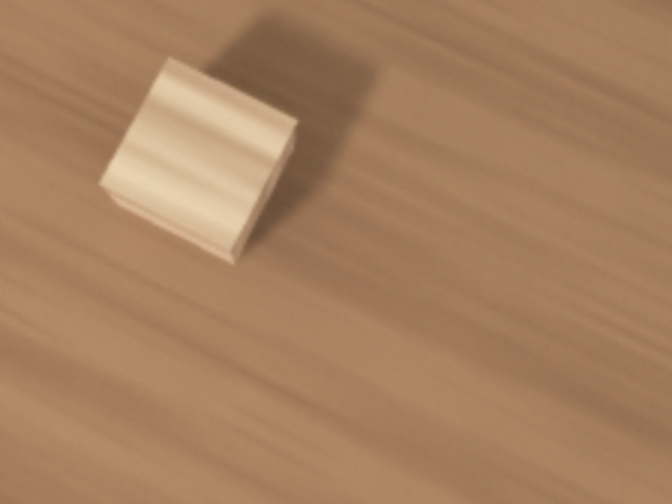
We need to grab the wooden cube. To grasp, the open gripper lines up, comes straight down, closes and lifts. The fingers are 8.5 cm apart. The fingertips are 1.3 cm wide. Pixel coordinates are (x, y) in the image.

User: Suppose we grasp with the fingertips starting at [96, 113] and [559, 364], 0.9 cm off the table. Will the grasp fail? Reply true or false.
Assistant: false
